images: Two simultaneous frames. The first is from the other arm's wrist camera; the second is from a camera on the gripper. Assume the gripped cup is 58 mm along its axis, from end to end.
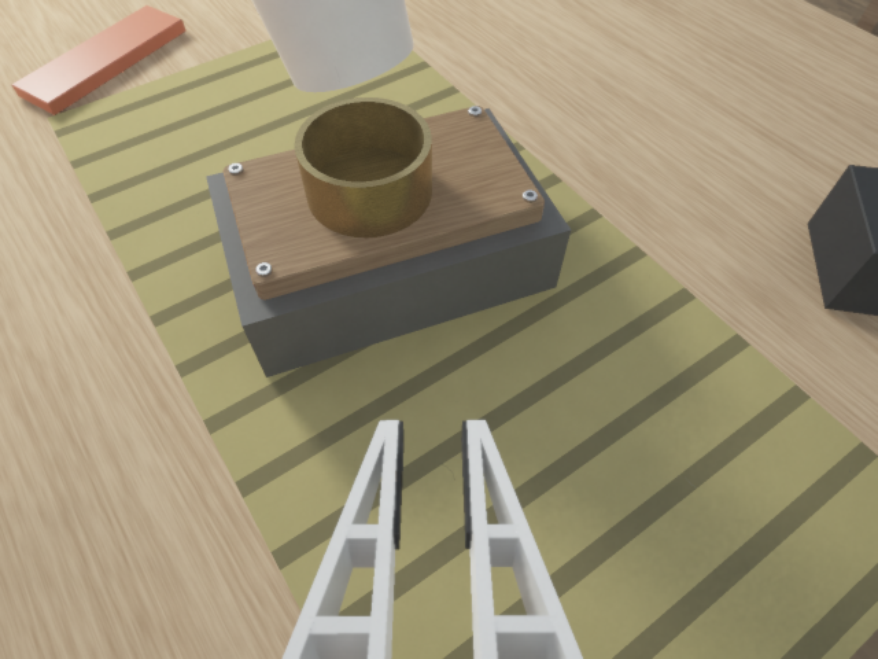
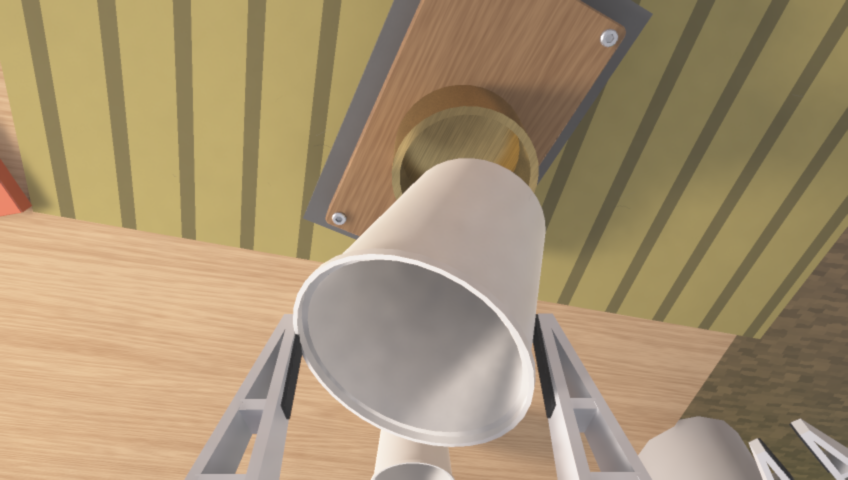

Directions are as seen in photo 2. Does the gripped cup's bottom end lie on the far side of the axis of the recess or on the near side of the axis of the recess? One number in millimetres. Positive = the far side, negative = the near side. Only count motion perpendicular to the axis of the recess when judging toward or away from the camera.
0.1

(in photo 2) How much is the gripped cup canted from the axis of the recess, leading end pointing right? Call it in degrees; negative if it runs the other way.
19

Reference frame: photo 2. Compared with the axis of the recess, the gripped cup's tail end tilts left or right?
left
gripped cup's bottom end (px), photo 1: (353, 62)
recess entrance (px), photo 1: (363, 139)
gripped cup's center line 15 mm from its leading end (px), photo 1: (337, 15)
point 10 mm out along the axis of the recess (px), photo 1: (360, 117)
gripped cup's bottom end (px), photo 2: (473, 224)
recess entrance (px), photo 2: (464, 178)
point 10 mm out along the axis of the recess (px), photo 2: (467, 191)
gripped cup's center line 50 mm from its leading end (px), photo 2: (418, 335)
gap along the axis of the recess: 32.2 mm
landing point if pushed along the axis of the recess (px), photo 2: (464, 179)
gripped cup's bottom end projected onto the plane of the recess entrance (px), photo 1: (363, 139)

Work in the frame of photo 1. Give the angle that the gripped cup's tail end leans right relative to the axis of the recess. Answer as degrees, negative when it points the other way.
-13

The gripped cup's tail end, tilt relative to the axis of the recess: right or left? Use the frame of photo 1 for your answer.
left

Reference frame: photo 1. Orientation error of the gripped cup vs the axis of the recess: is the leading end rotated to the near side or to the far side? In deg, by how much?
near side, 15°

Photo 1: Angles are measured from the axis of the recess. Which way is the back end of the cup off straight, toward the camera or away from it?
Away from the camera, by 15°.
